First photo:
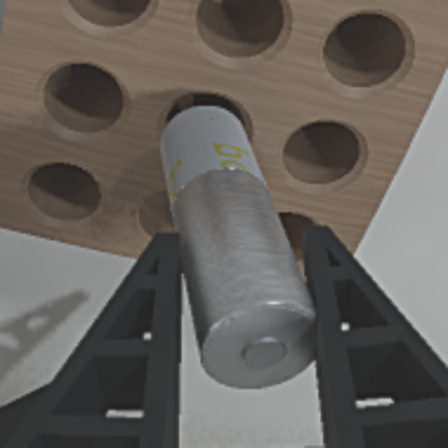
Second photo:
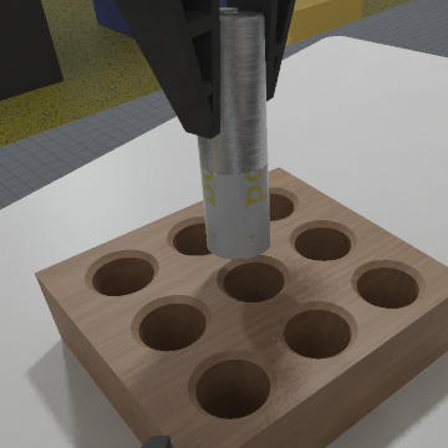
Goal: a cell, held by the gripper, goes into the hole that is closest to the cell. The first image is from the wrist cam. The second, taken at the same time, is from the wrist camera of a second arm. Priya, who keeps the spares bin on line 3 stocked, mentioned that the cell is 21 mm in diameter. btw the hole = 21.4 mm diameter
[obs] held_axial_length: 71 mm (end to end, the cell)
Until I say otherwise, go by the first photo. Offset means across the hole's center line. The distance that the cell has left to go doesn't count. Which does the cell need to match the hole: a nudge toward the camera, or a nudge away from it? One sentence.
It needs a nudge away from the camera.

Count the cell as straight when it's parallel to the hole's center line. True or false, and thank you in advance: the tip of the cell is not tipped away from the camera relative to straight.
False

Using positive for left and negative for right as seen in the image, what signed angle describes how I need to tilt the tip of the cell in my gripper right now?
-9°

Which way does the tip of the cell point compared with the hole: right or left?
Left

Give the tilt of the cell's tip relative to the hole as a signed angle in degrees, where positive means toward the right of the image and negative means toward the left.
-9°
